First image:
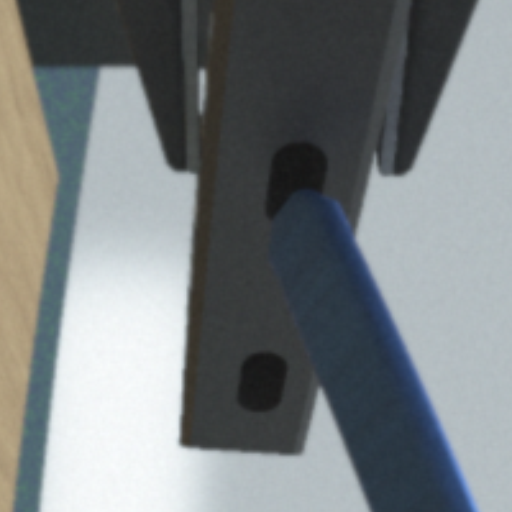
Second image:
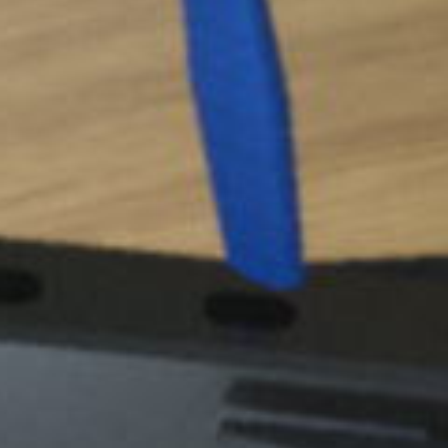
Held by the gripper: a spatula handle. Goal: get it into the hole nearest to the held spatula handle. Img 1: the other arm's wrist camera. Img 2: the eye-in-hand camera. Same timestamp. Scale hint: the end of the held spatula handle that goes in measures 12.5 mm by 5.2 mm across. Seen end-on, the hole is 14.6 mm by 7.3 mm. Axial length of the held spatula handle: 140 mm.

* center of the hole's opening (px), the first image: (295, 186)
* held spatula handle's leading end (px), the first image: (292, 209)
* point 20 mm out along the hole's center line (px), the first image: (302, 287)
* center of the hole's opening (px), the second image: (249, 310)
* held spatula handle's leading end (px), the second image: (266, 273)
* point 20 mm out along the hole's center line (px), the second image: (264, 216)
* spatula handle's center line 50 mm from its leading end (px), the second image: (239, 92)
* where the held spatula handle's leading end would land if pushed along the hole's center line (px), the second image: (261, 306)
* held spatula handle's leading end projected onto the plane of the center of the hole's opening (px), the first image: (290, 175)
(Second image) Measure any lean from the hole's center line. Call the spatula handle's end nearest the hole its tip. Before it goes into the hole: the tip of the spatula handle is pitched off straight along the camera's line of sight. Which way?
Away from the lens
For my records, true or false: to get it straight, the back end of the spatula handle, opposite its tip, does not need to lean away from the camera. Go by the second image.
False
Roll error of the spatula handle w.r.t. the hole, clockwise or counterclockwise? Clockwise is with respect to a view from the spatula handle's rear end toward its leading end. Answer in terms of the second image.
clockwise
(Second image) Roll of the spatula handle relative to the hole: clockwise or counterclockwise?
clockwise
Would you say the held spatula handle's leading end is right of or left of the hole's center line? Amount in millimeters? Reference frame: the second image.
right, 1.6 mm
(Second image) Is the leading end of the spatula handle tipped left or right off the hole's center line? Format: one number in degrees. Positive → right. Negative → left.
+7
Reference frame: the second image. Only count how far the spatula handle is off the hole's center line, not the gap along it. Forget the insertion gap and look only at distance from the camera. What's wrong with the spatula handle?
Too far from the camera.
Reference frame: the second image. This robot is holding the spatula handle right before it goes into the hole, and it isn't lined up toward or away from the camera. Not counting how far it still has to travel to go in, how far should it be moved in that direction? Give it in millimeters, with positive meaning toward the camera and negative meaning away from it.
+1.1 mm
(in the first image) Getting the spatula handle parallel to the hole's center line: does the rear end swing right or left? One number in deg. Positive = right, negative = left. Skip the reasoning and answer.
-16
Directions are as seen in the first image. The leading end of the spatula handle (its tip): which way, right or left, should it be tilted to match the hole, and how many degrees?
Right, 16°
